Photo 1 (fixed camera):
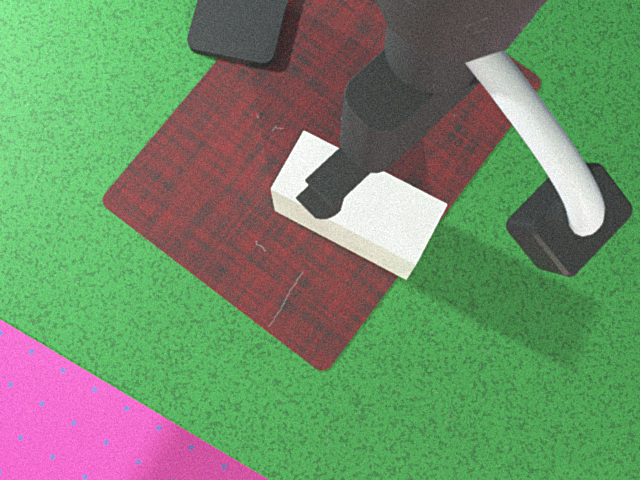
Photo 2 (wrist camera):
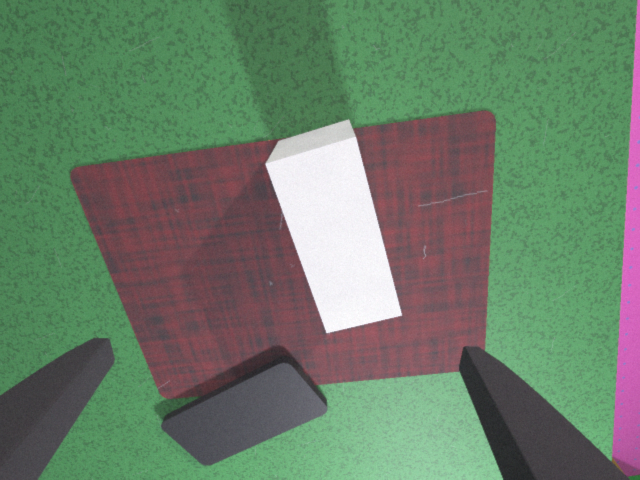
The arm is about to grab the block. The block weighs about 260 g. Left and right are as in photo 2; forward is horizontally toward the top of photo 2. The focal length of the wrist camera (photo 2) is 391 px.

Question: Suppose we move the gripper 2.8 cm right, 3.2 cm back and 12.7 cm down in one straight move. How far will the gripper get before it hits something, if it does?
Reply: All the way

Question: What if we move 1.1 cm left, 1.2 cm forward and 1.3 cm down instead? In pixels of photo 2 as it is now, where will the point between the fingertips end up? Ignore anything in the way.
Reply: [254, 297]

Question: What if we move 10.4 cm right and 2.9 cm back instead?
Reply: [598, 424]

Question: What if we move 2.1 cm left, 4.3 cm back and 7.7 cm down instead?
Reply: [262, 316]

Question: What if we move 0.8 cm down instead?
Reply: [288, 336]
